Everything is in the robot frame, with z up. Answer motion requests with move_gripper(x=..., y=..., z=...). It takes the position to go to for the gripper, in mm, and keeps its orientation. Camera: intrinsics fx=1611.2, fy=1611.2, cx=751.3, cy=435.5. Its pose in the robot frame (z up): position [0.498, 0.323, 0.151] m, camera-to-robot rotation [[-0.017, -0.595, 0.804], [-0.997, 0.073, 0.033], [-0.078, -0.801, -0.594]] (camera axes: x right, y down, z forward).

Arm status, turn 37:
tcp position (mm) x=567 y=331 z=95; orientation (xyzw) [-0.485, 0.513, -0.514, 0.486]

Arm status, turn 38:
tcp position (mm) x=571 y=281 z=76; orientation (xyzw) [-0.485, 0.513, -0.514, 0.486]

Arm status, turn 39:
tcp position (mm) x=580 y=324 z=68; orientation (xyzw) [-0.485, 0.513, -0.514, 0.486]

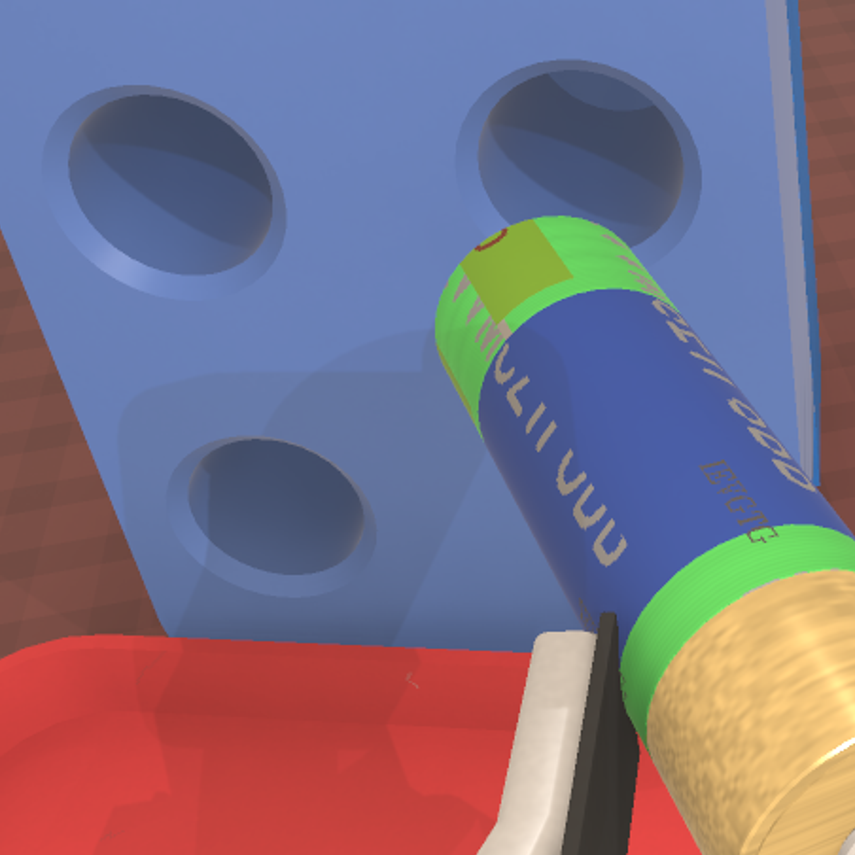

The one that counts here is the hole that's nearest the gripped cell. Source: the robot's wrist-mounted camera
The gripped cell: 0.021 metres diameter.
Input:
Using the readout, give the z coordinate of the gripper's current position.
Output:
68 mm

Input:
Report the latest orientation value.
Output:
[-0.485, 0.513, -0.514, 0.486]

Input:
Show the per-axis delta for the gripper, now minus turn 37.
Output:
x=13 y=-7 z=-27

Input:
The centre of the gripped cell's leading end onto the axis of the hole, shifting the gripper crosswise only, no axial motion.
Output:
move_gripper(x=580, y=322, z=73)

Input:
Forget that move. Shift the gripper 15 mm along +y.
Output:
move_gripper(x=580, y=339, z=68)
